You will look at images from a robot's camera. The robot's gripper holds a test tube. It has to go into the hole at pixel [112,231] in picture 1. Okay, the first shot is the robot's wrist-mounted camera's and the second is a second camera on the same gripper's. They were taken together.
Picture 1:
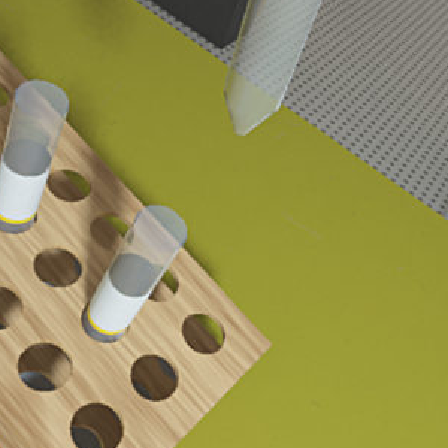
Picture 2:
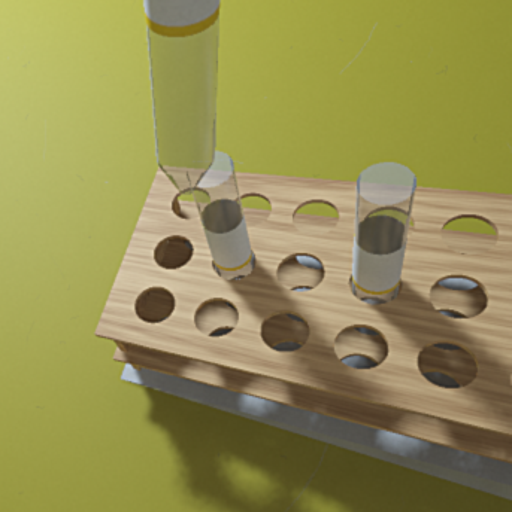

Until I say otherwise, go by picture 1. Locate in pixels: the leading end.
[240, 130]
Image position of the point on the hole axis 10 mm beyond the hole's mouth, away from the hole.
[120, 214]
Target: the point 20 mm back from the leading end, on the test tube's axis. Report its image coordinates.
[263, 62]
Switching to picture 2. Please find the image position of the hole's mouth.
[284, 330]
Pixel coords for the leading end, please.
[186, 190]
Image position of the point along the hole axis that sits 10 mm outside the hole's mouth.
[282, 316]
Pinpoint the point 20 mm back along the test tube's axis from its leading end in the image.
[184, 125]
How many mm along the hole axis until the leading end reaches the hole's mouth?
69.3 mm
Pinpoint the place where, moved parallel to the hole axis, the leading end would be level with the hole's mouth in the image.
[227, 317]
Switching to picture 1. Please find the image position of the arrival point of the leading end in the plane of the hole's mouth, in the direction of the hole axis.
[148, 273]
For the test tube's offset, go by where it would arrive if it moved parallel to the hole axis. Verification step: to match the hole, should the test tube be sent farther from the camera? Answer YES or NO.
YES
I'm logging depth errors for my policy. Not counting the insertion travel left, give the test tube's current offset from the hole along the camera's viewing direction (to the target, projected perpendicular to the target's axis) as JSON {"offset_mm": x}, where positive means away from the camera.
{"offset_mm": -7.2}
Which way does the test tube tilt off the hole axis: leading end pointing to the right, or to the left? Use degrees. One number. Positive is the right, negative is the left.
10
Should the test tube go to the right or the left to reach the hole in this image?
The left
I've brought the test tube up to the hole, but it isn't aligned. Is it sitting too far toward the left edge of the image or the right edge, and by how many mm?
The right edge, 16.0 mm
